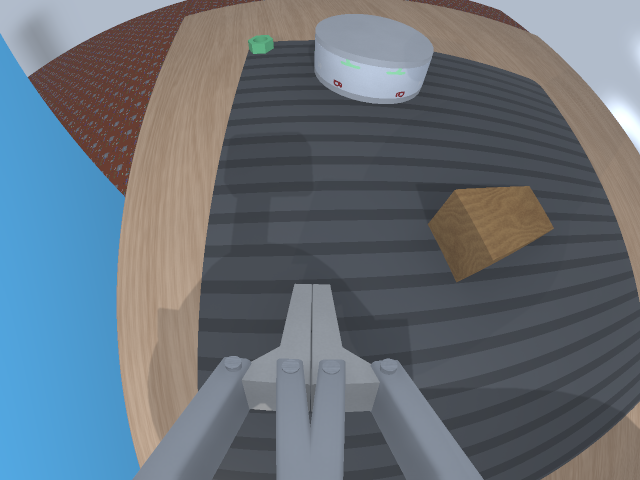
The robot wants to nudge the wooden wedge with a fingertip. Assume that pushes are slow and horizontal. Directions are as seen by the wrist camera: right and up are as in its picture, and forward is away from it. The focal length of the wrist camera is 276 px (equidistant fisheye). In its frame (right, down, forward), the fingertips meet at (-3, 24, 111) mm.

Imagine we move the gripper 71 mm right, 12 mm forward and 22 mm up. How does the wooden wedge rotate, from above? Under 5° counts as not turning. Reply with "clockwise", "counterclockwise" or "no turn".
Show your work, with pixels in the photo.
The push goes from (312, 298) to (459, 243).
In the photo, it goes mostly right.
The center of mass is at (496, 224). Projected to the push's height, it's at (492, 228).
The push's line passes through the center of mass.
Pushing right, through the center of mass, slides it with almost no turn.
Answer: no turn
